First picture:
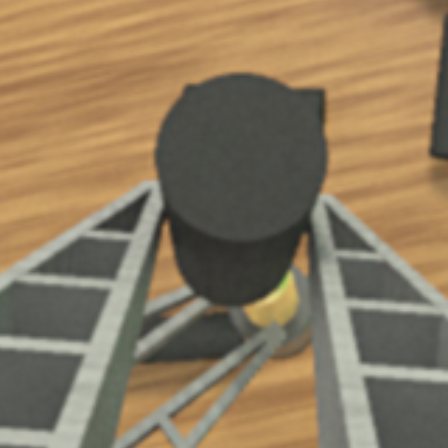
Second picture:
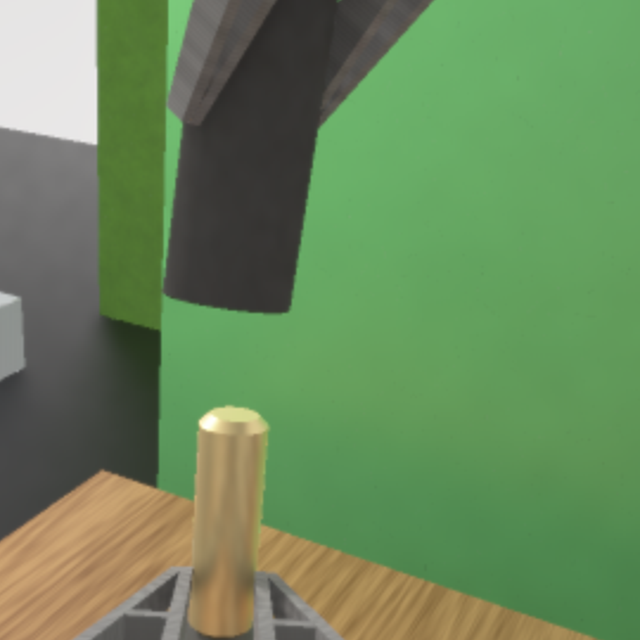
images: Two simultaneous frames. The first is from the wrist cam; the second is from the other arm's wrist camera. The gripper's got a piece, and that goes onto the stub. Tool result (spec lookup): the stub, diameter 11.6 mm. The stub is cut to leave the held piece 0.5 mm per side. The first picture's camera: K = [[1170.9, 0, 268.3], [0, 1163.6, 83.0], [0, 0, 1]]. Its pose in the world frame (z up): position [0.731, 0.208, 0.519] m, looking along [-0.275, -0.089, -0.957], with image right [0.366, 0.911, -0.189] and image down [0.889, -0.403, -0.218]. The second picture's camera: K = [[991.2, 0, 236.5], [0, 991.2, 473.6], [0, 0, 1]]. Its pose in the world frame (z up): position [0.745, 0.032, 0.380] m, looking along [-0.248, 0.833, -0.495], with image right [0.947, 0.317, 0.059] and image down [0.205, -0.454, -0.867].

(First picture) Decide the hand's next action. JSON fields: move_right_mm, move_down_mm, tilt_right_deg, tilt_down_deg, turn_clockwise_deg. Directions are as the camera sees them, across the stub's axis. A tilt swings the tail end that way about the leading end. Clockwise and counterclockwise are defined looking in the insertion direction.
{"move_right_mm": 2.6, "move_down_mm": 1.1, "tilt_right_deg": -6, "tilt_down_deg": -1, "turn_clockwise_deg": 0}
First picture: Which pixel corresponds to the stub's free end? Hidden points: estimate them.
x=257, y=271
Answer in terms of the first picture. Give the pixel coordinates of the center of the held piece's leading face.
x=234, y=247
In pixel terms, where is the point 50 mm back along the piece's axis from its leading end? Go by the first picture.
x=239, y=180
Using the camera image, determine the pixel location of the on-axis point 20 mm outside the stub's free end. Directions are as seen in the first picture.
x=248, y=252
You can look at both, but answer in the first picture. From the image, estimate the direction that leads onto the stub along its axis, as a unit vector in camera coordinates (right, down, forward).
[0.06, 0.31, 0.95]
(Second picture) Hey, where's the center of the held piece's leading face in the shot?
x=226, y=302
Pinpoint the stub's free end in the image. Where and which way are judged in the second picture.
x=234, y=414
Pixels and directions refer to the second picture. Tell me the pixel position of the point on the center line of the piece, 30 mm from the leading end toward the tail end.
x=253, y=101
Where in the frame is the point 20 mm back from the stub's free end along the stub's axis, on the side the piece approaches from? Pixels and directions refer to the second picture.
x=242, y=294
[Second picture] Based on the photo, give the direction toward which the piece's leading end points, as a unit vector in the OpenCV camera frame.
[-0.14, 0.95, 0.28]
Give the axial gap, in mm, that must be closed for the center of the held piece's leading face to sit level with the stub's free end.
18.8 mm
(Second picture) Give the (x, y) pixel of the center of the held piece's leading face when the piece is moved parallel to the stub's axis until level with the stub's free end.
x=219, y=415
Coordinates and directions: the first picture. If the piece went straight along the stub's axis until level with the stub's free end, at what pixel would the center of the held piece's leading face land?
x=243, y=265
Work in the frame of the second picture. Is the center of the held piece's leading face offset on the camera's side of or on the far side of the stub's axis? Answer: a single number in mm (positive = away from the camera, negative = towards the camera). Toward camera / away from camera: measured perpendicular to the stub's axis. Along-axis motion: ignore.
-1.3
